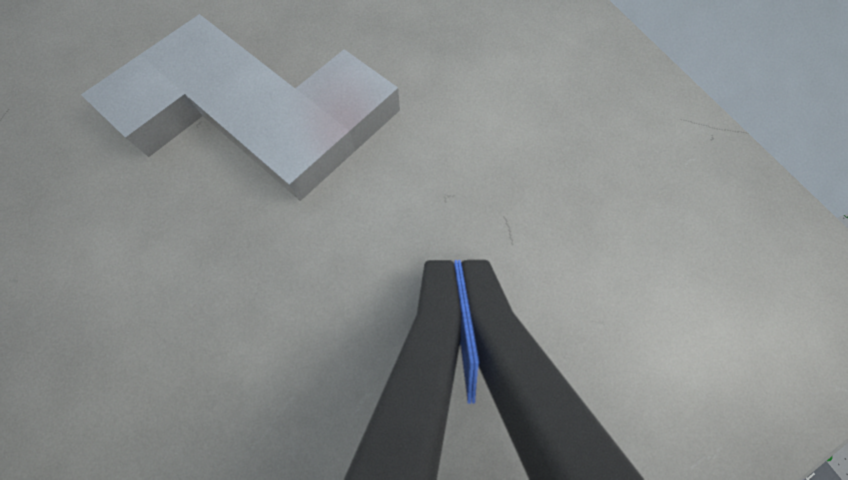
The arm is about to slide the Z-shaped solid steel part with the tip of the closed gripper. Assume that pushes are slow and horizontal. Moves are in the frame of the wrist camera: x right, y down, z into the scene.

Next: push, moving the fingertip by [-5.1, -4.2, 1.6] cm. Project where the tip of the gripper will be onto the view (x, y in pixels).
[301, 147]

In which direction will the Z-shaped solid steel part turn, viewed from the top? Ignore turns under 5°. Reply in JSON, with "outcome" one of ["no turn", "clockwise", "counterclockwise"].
{"outcome": "no turn"}
